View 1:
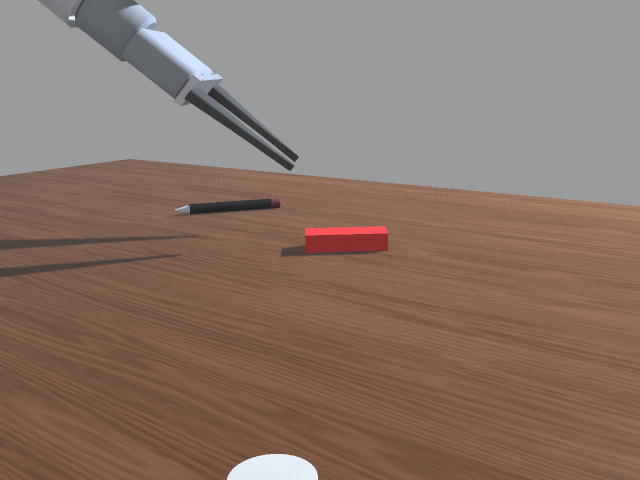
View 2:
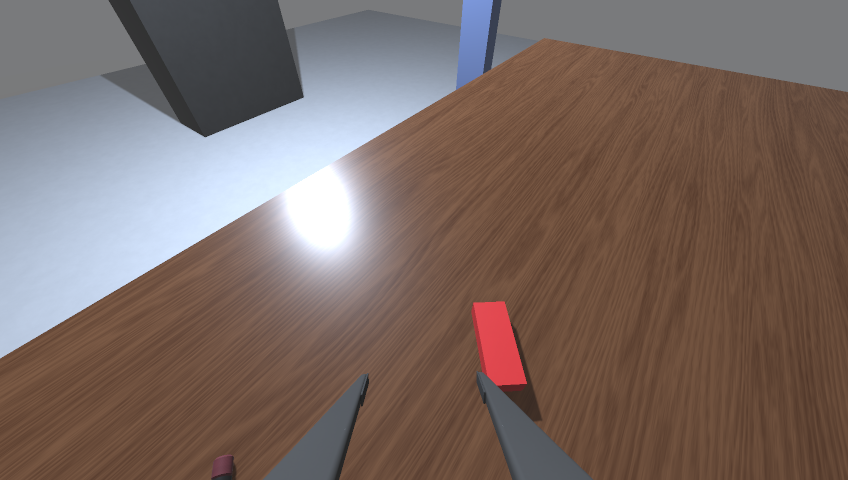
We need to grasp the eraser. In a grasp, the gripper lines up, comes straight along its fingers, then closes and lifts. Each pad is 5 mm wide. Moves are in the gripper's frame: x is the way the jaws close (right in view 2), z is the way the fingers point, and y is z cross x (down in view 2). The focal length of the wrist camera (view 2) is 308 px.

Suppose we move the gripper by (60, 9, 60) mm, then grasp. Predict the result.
It's held firmly, and lifts cleanly.

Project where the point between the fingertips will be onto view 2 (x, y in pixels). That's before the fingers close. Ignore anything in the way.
(510, 339)

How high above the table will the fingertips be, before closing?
9 mm
